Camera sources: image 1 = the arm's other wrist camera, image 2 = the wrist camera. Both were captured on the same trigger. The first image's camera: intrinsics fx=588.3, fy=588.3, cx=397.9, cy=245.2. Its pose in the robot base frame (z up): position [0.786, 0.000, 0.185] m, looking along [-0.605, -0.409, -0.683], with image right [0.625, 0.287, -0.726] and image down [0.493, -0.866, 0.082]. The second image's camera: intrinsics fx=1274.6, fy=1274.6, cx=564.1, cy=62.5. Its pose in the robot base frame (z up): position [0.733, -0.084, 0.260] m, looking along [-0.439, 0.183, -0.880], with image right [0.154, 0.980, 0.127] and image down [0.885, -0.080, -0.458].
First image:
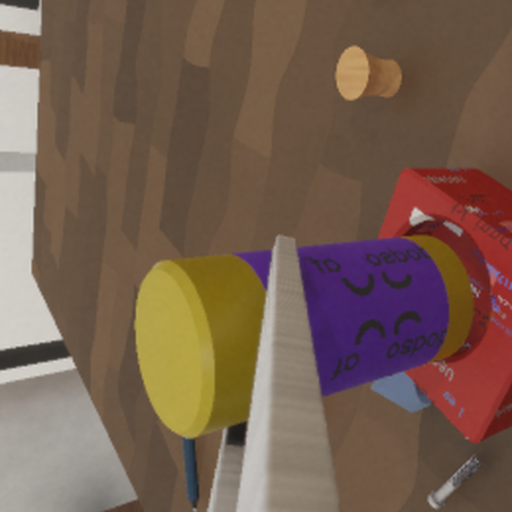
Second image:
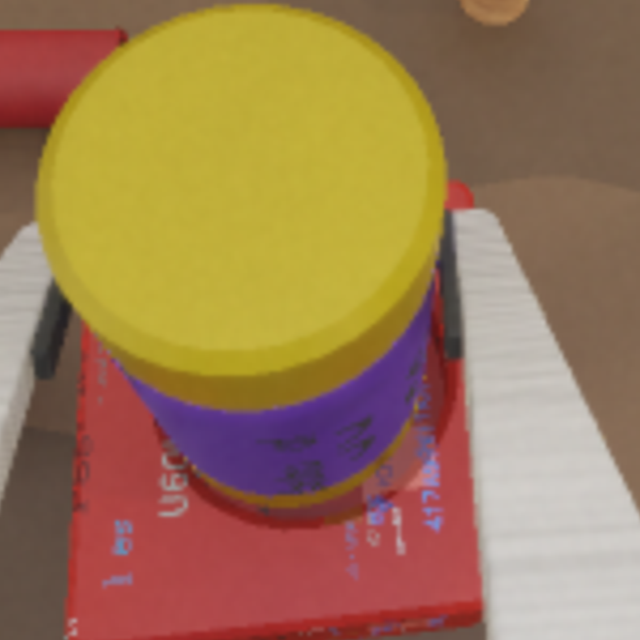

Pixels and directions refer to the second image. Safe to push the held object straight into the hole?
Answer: Yes. It's lined up and straight, so slide it straight in.
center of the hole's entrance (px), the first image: (432, 288)
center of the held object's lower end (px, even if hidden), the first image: (428, 296)
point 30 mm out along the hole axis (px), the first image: (365, 301)
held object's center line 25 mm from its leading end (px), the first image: (373, 307)
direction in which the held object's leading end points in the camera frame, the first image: [0.73, -0.08, 0.68]
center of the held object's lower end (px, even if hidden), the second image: (295, 376)
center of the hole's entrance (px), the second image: (306, 369)
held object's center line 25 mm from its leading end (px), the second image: (285, 336)
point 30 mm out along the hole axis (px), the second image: (296, 320)
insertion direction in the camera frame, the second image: [-0.13, 0.46, 0.88]
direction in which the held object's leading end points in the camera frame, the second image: [-0.13, 0.46, 0.88]
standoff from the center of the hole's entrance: 2.5 mm
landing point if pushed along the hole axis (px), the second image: (296, 379)
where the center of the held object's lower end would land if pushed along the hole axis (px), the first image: (433, 295)
